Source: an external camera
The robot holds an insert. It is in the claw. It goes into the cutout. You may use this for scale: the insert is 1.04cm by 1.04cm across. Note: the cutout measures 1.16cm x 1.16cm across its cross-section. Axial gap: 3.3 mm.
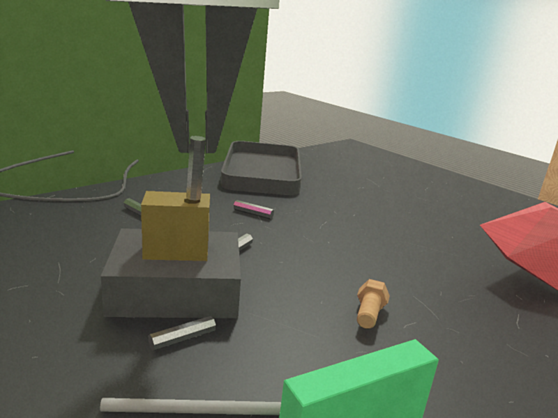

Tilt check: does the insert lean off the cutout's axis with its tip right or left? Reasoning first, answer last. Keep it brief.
Tip at (193, 197)
30 mm back along its center line: (196, 157)
If it were straight, that would be at (194, 157)
The difference has a component of 2.3 px right
At about 1.45 px/mm, that's 2.3 / 1.45 = 1.6 mm
Its tail end leans asin(1.6 / 30) = 3° that way, so its tip points left
Answer: left
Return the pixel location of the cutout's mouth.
(192, 200)
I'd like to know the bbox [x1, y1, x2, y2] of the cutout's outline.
[183, 197, 200, 203]
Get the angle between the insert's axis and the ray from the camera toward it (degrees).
67 degrees
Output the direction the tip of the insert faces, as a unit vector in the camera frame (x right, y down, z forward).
[-0.14, 0.91, 0.40]
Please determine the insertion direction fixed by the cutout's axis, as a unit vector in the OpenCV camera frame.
[-0.09, 0.91, 0.40]
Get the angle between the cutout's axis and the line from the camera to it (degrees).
67 degrees
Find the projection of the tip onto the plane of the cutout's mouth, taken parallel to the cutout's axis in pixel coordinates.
(193, 201)
